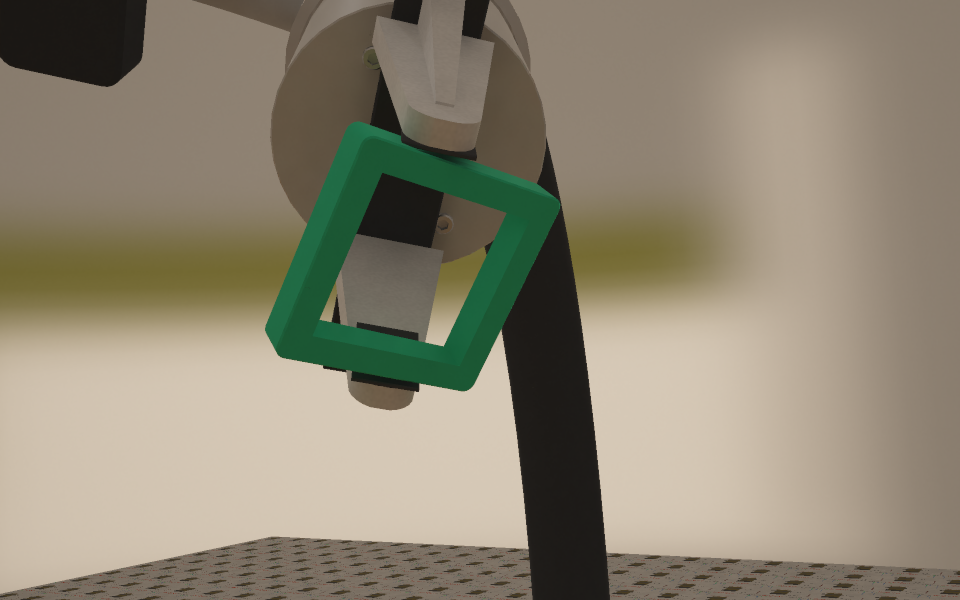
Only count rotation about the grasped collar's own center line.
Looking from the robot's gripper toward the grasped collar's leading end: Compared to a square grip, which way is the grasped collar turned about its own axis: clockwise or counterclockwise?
Counterclockwise
